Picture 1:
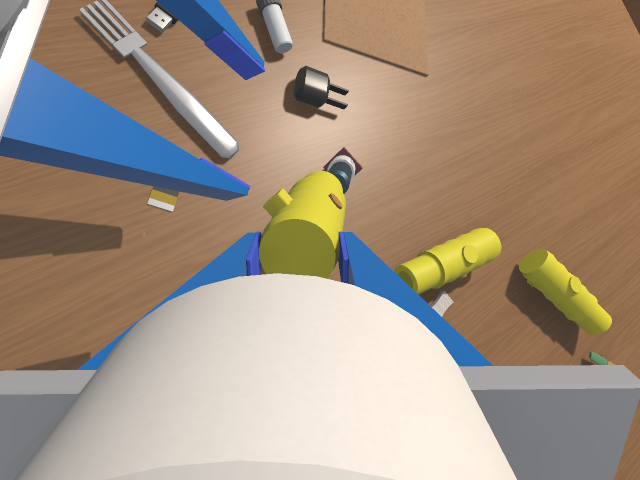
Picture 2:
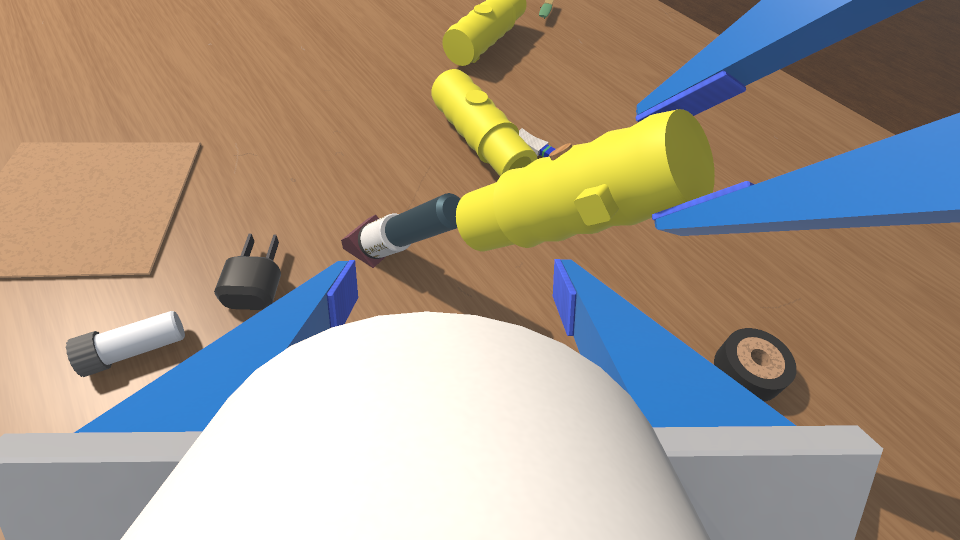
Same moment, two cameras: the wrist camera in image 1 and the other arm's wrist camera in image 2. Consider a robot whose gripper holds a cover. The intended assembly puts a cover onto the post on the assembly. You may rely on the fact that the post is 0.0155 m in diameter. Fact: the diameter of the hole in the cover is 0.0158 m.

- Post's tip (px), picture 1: (335, 183)
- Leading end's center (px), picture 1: (320, 192)
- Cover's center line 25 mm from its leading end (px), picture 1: (316, 205)
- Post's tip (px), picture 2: (453, 209)
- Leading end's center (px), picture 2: (479, 221)
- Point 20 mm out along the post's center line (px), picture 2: (482, 198)
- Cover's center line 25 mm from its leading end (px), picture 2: (523, 208)
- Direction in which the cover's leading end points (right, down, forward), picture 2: [-0.65, 0.13, 0.75]
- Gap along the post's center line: 14.0 mm
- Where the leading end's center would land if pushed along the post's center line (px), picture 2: (459, 228)
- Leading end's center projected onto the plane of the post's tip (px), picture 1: (323, 188)
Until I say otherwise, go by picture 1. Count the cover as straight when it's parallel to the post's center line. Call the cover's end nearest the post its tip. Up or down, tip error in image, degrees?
Up 4°
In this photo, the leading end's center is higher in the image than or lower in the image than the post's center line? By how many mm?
2.9 mm lower
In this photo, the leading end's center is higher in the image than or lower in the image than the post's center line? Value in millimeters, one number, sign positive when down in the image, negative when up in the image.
+2.9
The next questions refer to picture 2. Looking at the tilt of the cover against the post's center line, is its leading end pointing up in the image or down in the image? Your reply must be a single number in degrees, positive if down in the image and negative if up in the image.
-1
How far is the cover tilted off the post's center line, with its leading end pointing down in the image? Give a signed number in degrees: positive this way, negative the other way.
-1
